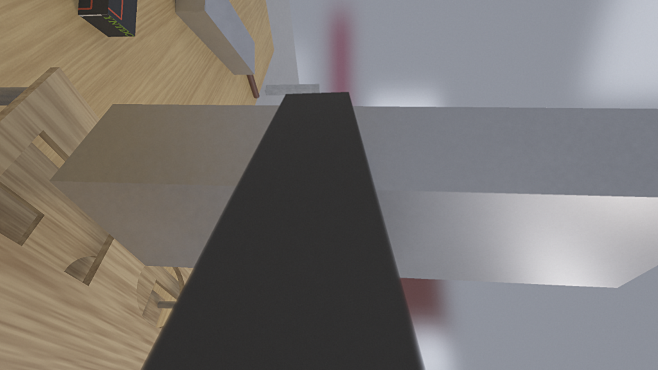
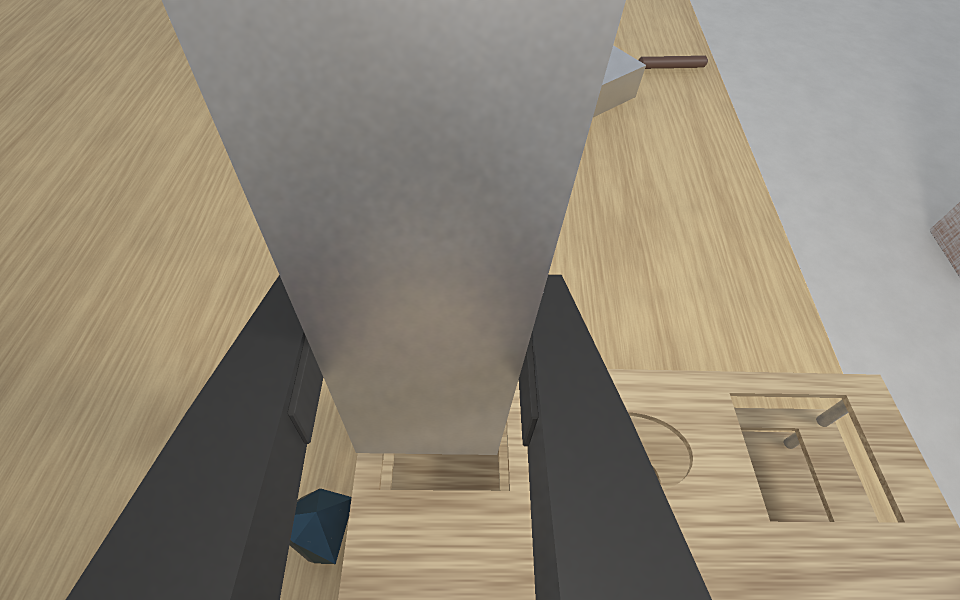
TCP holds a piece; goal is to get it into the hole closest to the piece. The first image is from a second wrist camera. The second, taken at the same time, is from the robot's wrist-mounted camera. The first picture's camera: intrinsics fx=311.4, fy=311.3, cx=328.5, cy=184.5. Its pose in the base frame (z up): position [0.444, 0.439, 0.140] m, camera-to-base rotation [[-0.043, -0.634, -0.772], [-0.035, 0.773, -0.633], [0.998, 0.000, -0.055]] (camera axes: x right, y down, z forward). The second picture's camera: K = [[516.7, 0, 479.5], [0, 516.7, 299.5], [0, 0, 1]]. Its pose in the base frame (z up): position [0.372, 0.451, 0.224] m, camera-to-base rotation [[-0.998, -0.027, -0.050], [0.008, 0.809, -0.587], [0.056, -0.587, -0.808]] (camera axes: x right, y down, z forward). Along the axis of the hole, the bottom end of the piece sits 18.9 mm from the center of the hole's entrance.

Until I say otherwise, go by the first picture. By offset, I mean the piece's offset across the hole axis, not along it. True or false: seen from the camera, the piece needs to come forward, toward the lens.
False
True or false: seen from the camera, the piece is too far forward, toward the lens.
True
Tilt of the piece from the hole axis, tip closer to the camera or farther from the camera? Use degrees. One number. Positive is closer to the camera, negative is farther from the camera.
-1
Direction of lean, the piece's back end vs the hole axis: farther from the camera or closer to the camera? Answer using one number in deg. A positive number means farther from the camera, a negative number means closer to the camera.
-1
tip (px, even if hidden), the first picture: [127, 191]
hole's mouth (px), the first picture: [67, 214]
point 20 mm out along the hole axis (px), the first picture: [134, 214]
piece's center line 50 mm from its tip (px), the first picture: [304, 196]
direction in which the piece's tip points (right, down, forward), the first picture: [-1.00, -0.03, 0.07]
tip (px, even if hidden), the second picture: [429, 411]
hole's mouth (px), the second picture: [446, 448]
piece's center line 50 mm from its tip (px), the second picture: [425, 324]
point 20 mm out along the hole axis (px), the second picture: [446, 424]
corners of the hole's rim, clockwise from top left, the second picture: [387, 409], [506, 411], [510, 490], [379, 489]
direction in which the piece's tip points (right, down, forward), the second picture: [-0.06, 0.56, 0.82]
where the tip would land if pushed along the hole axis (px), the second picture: [430, 435]
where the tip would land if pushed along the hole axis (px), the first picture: [63, 191]
